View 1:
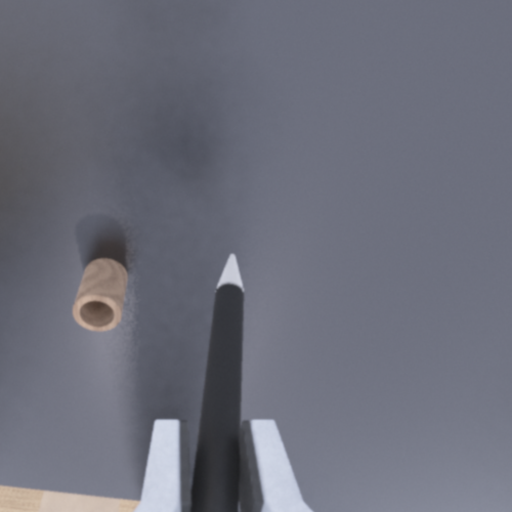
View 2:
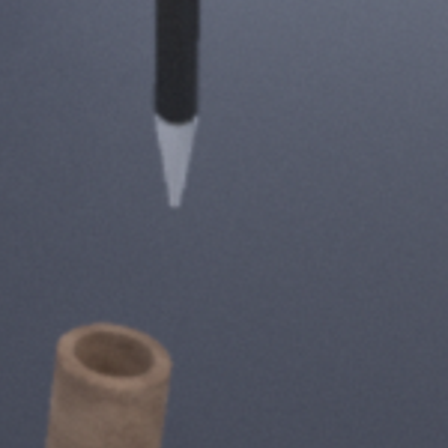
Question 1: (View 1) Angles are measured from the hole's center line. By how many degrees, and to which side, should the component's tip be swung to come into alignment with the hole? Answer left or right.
9.4 degrees, left
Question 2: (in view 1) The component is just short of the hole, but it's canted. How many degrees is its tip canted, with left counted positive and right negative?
-9.4°
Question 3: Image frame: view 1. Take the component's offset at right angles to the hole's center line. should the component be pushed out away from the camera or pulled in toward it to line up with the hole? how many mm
pushed out away from the camera, 35.4 mm
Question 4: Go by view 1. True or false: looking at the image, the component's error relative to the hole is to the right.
True
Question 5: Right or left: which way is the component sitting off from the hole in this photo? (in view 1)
right
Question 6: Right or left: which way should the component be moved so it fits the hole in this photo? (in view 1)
left
